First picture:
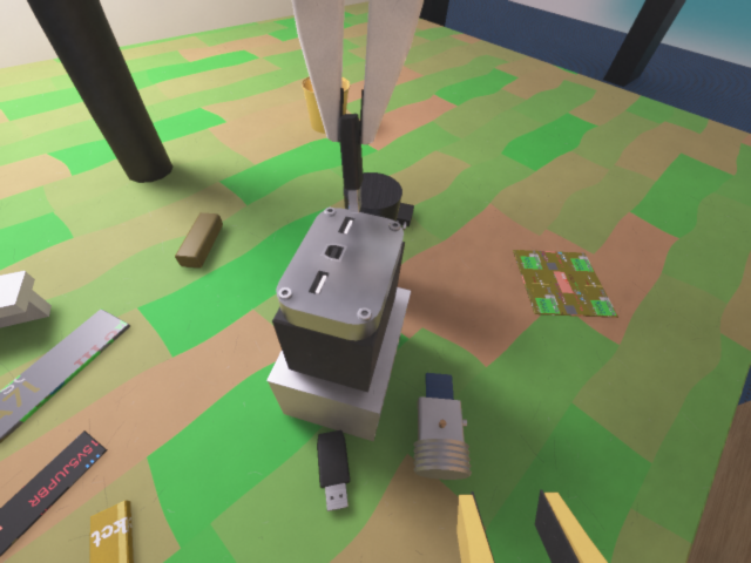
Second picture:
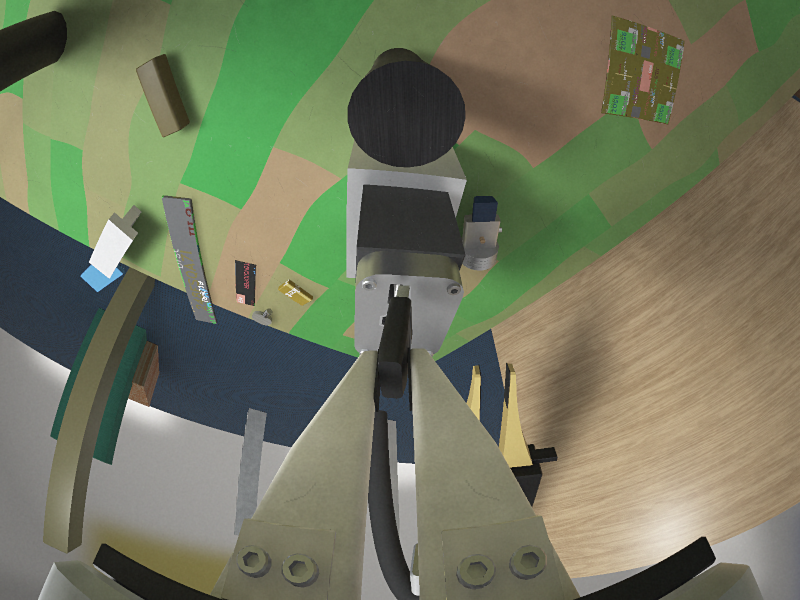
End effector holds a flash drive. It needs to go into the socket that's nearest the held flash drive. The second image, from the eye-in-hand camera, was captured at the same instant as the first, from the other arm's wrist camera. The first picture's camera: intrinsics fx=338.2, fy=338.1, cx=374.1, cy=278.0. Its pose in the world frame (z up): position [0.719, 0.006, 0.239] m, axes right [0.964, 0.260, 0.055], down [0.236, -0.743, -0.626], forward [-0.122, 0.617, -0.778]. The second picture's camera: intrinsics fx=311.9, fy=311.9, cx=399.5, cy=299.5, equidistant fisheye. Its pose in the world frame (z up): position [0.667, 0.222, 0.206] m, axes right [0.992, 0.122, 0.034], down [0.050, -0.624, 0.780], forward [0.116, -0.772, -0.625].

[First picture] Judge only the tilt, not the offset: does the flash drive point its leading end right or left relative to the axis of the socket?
right
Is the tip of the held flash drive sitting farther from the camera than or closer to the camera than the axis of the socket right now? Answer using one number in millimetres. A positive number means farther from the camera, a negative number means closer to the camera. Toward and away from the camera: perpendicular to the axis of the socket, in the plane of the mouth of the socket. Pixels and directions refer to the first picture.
+4.7
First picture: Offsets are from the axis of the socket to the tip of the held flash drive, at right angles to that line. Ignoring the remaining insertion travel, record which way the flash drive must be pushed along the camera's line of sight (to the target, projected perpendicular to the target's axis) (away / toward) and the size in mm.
Toward, 4.7 mm
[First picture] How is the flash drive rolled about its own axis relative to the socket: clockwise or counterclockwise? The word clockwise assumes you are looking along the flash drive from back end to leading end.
counterclockwise
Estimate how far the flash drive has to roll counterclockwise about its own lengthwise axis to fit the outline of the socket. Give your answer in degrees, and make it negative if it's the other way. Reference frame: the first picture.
-10
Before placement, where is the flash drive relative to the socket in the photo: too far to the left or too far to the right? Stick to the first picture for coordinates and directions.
It's too far to the right.
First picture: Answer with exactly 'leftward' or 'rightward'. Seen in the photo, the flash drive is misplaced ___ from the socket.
rightward
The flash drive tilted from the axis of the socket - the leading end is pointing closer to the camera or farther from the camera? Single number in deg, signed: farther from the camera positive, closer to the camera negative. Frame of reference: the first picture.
-18
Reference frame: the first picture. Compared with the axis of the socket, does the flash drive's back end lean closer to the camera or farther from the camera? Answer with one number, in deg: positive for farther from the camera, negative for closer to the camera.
+18
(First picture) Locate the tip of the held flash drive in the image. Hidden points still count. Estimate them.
(355, 208)
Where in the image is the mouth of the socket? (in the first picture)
(346, 225)
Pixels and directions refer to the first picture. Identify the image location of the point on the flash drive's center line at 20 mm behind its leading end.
(352, 167)
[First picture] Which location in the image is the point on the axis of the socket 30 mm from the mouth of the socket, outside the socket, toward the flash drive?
(345, 172)
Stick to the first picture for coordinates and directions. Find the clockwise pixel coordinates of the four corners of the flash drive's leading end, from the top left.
(353, 204), (361, 204), (358, 213), (349, 213)
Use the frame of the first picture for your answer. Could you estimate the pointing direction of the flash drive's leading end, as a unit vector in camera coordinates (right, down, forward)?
[0.04, 0.84, 0.54]
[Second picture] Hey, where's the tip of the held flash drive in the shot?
(404, 298)
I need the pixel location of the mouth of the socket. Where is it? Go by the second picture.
(394, 294)
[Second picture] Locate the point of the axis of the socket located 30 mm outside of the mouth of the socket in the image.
(396, 360)
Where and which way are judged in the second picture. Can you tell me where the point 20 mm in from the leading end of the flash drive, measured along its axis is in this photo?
(399, 332)
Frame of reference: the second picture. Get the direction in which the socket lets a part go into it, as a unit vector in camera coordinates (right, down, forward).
[-0.03, -0.78, 0.63]
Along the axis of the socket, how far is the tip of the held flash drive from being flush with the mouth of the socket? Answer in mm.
6.7 mm
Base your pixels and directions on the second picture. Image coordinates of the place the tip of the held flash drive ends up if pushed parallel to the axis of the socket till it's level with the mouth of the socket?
(403, 285)
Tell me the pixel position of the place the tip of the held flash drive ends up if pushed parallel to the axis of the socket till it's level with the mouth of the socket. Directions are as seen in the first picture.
(355, 219)
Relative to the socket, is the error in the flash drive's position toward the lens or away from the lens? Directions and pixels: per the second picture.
Toward the lens
